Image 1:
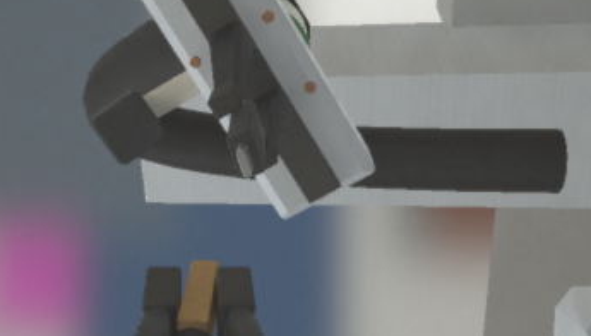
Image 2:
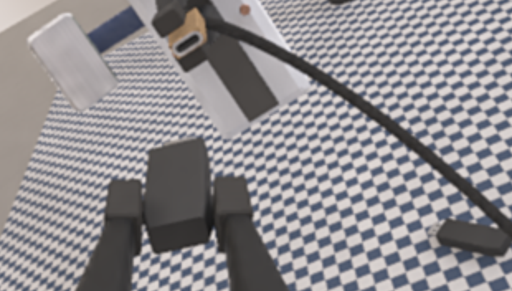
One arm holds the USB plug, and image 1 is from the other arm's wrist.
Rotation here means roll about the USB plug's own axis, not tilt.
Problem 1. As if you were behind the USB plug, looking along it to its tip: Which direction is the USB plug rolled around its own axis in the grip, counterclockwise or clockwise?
Counterclockwise
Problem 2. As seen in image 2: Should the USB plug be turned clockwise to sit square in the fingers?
Yes
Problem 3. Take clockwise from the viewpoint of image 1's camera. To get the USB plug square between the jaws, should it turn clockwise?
No
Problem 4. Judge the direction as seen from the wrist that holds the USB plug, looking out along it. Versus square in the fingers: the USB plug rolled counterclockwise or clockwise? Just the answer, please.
Counterclockwise
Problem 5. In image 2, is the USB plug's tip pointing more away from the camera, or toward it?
Away
